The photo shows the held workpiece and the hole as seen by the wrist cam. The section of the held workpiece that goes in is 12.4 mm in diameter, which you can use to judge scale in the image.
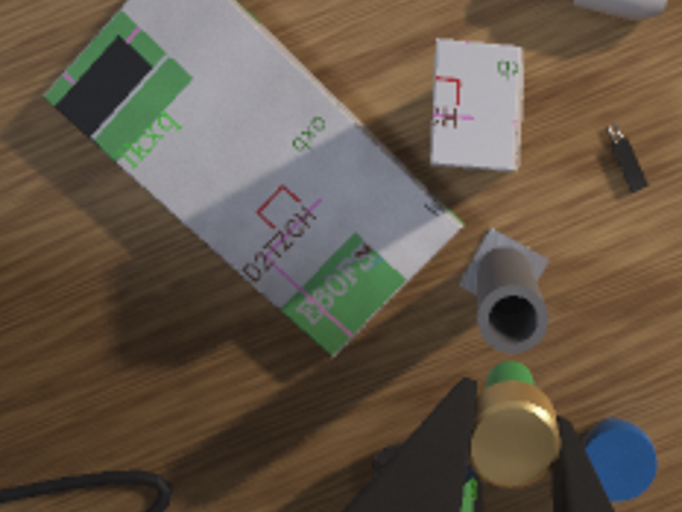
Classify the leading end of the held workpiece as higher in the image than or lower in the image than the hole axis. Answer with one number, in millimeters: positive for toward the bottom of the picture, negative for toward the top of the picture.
6

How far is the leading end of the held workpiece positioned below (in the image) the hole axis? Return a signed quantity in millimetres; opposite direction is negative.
6

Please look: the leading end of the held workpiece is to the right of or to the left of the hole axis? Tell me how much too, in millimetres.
left, 2 mm
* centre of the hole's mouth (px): [513, 319]
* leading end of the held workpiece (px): [509, 383]
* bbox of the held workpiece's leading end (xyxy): [486, 361, 532, 405]
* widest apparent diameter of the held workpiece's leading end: 47 px
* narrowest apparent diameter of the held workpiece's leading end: 44 px
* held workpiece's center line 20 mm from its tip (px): [511, 416]
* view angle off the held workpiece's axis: 19°
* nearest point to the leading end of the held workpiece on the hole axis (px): [519, 355]
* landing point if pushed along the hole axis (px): [504, 343]
